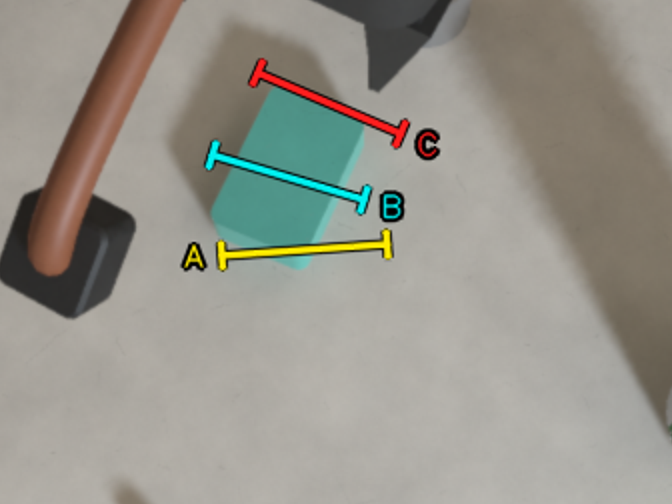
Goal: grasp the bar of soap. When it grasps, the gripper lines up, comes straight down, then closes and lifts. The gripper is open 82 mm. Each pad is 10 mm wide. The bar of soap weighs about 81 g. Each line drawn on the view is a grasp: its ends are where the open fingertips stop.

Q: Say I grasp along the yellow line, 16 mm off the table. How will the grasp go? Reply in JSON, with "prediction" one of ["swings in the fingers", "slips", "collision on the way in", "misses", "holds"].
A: {"prediction": "slips"}
